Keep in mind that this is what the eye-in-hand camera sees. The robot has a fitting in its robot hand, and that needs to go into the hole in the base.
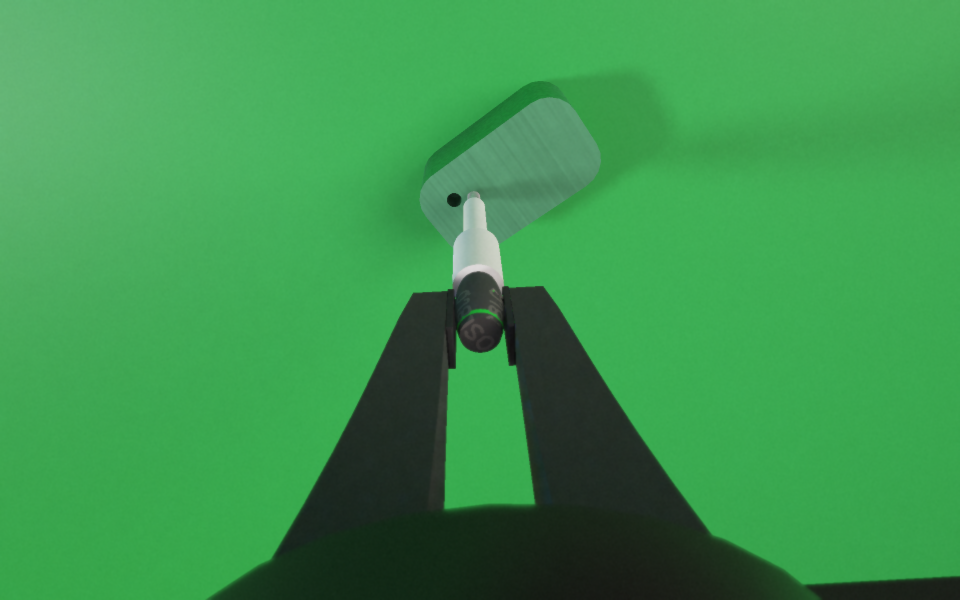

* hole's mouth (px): [454, 200]
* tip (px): [473, 197]
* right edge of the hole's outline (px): [461, 200]
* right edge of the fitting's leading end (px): [480, 197]
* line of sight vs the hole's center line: 21°
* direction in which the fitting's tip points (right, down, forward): [-0.03, -0.49, 0.87]
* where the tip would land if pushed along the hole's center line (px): [473, 194]
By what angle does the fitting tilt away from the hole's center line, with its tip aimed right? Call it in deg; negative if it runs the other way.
0
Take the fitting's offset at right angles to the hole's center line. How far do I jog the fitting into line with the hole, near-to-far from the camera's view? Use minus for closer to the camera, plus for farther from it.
+1.7 mm
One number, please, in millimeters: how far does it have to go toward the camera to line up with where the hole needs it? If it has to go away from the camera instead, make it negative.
-1.7 mm
